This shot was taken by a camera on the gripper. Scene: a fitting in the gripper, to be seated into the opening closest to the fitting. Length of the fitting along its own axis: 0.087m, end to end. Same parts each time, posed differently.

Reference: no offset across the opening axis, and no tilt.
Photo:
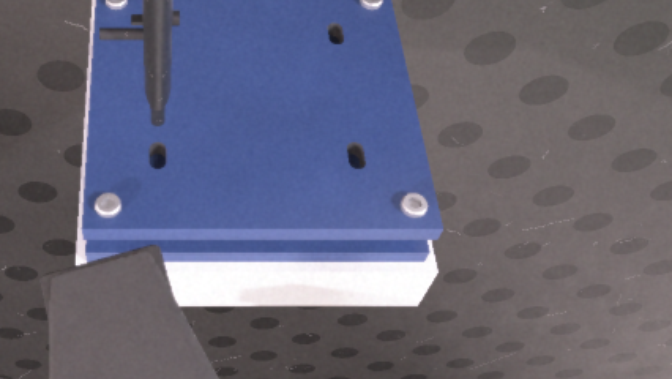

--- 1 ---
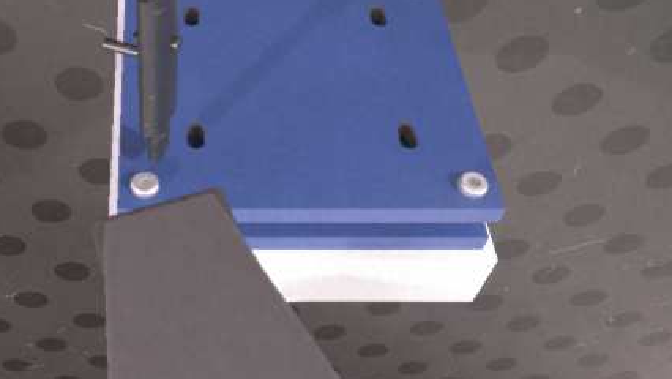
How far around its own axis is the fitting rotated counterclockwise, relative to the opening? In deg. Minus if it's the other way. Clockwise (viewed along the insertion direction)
-22
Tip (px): (158, 151)
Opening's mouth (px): (195, 135)
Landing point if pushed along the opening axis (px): (158, 161)

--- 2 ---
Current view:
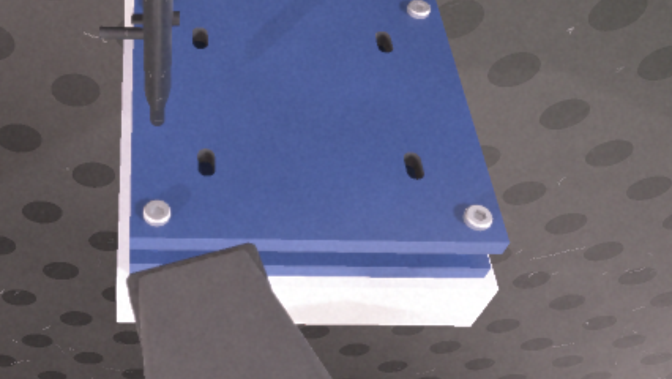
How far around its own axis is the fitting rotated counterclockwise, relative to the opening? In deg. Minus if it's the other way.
-2
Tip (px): (157, 114)
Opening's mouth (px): (206, 162)
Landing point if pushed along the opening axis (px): (156, 137)

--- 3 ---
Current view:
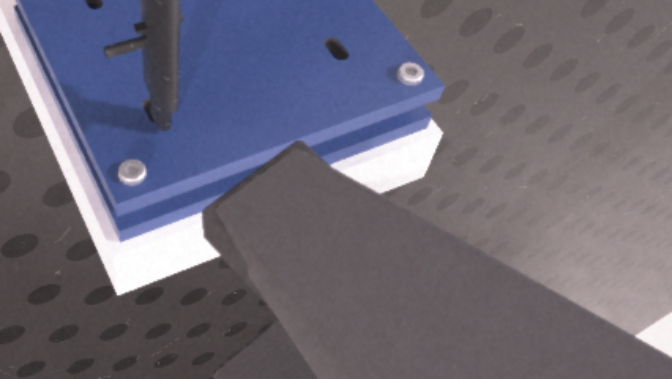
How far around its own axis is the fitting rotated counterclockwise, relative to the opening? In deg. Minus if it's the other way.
-2
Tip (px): (161, 119)
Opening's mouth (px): (154, 110)
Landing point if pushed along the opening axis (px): (161, 123)

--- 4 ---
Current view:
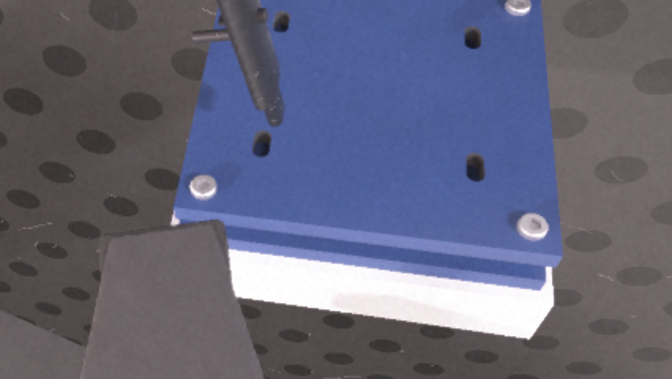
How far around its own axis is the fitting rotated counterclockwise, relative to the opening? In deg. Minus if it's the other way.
0
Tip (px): (276, 114)
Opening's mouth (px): (261, 143)
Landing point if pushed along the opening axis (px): (274, 151)
